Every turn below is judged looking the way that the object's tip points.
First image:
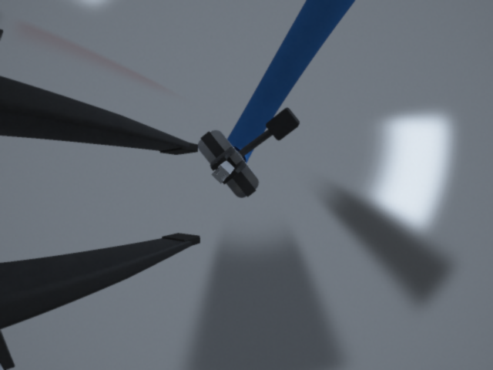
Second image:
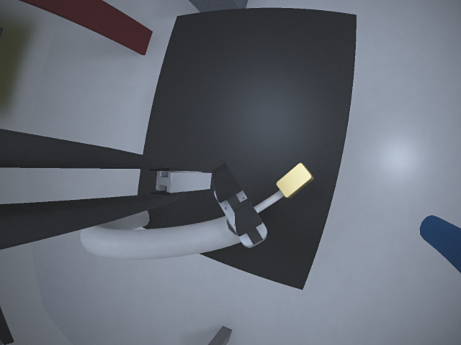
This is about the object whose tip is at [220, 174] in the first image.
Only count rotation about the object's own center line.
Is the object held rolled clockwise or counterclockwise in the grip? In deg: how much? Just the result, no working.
8° clockwise
